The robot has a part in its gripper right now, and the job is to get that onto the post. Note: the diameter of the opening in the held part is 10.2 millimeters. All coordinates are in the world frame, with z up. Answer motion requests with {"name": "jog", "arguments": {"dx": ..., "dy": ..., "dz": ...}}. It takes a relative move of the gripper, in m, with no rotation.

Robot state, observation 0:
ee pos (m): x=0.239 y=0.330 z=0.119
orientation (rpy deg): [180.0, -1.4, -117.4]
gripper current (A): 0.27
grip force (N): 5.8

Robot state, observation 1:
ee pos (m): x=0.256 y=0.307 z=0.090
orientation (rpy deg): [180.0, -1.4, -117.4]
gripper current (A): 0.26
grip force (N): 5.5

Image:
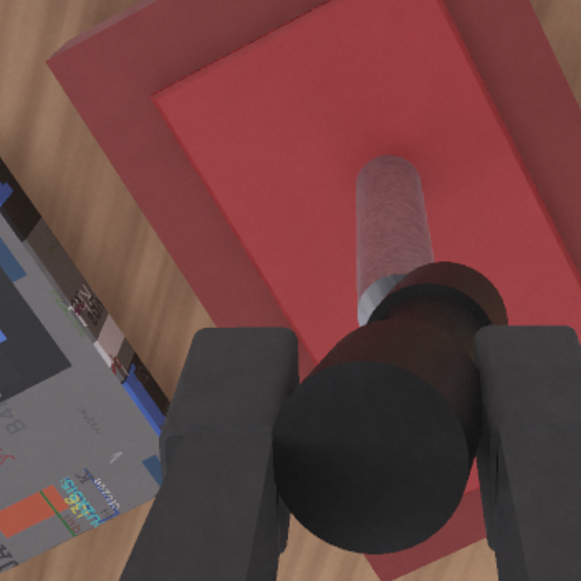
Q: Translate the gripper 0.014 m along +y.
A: {"name": "jog", "arguments": {"dx": 0.000, "dy": 0.014, "dz": 0.000}}
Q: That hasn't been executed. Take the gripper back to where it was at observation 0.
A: {"name": "jog", "arguments": {"dx": -0.017, "dy": 0.023, "dz": 0.029}}
